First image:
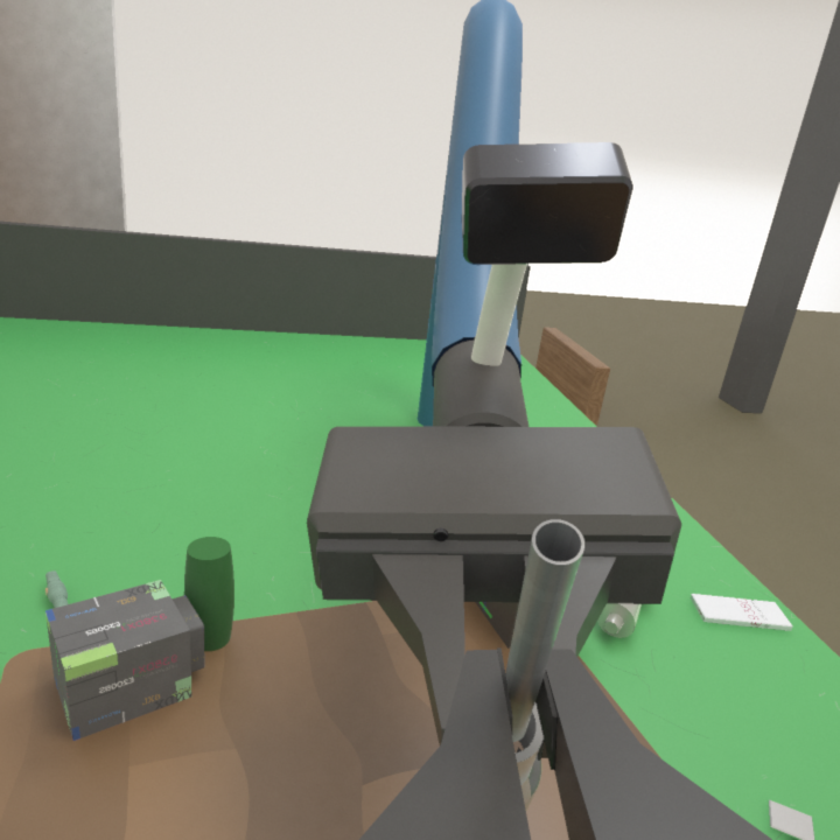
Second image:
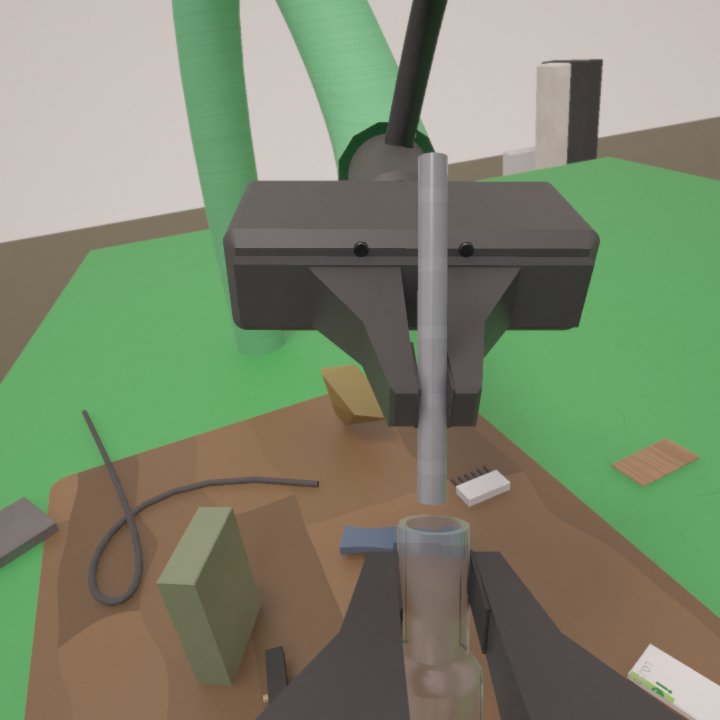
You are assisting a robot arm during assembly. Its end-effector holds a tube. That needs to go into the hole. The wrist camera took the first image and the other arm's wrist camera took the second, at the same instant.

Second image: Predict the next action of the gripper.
It's lined up and straight, so slide it straight in.
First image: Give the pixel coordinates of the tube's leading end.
(510, 725)
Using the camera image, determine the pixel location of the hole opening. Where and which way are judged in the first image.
(507, 723)
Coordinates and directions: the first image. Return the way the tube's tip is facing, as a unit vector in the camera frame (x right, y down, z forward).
[0.03, 0.64, 0.77]
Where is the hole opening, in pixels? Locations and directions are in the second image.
(433, 524)
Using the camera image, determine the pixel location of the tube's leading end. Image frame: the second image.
(431, 501)
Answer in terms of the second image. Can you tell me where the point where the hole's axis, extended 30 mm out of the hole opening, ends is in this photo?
(433, 404)
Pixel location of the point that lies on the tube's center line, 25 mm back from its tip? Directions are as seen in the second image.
(432, 402)
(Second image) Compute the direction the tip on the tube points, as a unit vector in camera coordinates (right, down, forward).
[0.00, 1.00, 0.02]
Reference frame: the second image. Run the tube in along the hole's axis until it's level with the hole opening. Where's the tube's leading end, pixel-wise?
(431, 521)
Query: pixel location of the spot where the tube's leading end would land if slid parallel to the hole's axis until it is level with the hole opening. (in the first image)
(509, 732)
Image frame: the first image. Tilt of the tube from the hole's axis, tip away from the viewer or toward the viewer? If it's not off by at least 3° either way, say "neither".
neither
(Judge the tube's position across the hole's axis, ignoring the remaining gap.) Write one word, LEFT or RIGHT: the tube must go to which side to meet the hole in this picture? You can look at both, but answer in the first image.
LEFT
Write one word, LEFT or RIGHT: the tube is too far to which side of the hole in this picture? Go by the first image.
RIGHT
